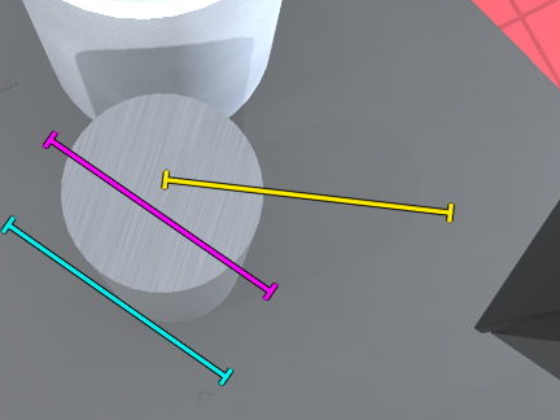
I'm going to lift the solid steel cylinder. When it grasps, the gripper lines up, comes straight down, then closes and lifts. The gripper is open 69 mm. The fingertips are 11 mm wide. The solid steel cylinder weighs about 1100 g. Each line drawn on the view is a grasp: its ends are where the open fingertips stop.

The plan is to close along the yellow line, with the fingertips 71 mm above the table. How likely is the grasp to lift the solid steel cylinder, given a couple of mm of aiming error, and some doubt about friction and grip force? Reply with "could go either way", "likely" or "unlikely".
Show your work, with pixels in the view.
Open fingertips: (165, 179) and (450, 212)
Way in: a finger hits the solid steel cylinder at (164, 134).
Answer: unlikely
